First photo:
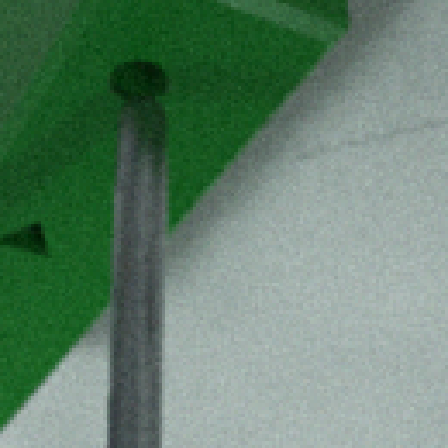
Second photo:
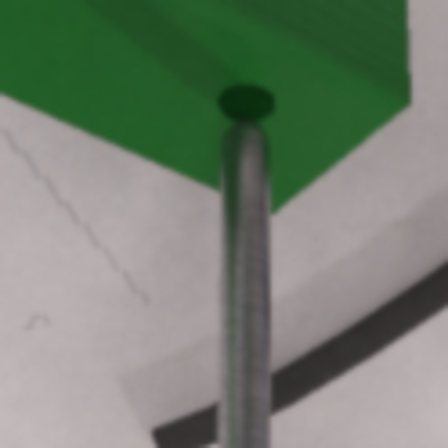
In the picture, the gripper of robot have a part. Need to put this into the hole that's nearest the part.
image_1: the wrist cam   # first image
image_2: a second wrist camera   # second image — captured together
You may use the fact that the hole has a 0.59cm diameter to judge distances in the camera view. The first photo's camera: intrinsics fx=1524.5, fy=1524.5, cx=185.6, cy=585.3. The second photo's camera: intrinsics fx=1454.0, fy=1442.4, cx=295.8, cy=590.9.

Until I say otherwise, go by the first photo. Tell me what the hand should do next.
It's lined up and straight, so slide it straight in.

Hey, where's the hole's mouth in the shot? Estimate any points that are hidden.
(139,82)

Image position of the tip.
(143,102)

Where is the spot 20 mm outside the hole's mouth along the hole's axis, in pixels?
(134,257)

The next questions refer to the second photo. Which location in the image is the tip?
(245,126)

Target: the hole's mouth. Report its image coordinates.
(246,104)

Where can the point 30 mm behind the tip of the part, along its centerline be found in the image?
(244,387)

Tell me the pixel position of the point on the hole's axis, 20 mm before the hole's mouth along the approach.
(244,272)

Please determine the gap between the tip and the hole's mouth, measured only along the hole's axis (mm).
2 mm

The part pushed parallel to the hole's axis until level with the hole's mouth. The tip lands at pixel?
(245,107)

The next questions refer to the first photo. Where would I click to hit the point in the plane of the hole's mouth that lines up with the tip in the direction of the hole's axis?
(143,82)

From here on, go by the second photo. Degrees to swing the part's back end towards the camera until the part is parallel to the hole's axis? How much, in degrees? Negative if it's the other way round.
0
